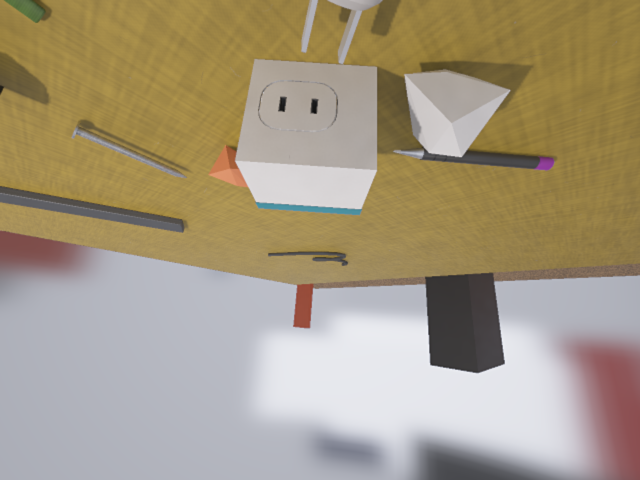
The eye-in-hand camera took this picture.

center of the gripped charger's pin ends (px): [322, 53]
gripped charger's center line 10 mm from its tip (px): [331, 18]
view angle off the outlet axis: 45°
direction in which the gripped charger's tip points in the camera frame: [-0.29, 0.41, 0.87]
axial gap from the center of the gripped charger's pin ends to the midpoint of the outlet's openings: 18.7 mm
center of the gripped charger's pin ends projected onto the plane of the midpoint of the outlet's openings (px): [321, 99]
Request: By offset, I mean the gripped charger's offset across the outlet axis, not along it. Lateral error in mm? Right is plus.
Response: 9.2 mm
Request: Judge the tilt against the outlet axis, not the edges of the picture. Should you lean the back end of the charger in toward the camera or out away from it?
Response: toward
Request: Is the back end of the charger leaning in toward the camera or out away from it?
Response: away
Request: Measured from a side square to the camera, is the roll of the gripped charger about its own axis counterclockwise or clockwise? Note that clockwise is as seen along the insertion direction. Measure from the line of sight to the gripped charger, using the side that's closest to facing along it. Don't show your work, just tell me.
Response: counterclockwise
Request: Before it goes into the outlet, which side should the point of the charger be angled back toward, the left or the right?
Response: It should be angled back toward the right.
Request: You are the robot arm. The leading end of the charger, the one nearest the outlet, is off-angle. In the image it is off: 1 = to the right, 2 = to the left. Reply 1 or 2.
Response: 2
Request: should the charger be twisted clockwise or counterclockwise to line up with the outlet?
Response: clockwise
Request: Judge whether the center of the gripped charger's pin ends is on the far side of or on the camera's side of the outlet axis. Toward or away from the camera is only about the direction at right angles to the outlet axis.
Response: far side
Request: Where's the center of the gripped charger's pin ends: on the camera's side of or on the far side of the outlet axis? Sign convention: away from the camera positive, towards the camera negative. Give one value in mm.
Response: +2.8
